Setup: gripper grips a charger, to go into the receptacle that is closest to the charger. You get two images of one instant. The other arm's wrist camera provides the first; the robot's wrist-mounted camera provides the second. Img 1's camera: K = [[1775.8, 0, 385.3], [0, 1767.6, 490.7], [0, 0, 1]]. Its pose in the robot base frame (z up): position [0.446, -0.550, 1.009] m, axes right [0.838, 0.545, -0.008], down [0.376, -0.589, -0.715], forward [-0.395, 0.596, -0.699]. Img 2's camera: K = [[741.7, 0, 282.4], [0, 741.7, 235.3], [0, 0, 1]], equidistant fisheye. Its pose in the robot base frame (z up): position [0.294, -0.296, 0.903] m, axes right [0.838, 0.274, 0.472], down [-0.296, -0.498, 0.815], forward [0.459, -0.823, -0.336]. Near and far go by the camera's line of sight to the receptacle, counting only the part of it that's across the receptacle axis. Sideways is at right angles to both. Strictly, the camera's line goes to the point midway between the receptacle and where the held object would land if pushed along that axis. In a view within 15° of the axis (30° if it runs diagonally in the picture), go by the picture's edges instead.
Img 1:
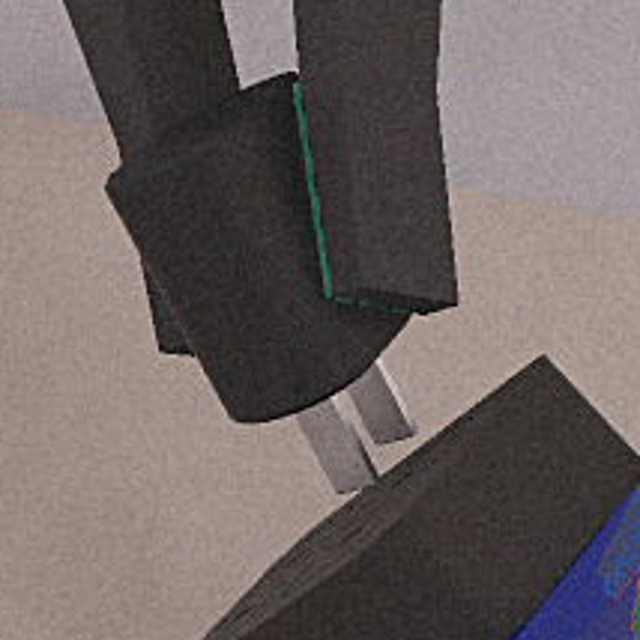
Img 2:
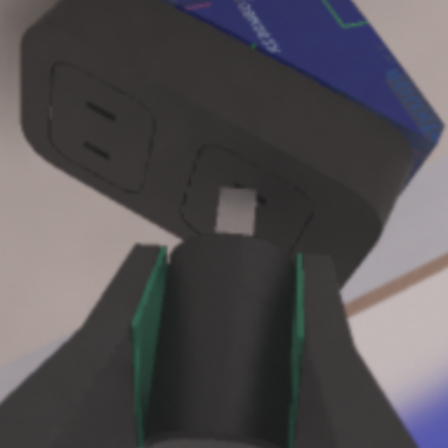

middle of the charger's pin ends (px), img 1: [379, 463]
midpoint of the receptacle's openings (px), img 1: [378, 506]
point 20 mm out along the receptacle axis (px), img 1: [271, 394]
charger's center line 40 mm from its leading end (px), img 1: [238, 193]
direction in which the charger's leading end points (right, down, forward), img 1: [0.43, 0.83, 0.35]
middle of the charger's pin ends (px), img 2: [238, 210]
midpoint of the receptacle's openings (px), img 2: [242, 211]
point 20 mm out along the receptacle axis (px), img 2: [194, 289]
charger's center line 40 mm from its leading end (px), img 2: [220, 414]
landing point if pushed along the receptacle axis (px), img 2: [247, 196]
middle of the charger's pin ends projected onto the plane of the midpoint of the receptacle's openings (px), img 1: [398, 483]
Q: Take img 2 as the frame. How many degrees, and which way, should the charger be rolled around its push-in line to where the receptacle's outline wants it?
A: 14° clockwise.
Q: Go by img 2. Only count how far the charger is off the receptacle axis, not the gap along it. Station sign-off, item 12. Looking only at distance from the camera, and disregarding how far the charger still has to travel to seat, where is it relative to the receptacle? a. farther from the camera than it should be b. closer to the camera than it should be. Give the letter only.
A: b
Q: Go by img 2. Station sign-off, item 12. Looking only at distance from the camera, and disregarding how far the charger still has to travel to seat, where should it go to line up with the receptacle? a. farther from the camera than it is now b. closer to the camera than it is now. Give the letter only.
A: a
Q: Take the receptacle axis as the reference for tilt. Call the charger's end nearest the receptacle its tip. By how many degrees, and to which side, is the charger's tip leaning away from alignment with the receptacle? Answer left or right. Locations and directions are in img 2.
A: 21 degrees, left
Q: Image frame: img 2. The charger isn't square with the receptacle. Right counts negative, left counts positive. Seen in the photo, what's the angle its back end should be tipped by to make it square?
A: 21°
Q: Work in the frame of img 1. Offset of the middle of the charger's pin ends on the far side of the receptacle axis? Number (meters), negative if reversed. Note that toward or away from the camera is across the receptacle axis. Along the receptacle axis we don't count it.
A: 0.0033
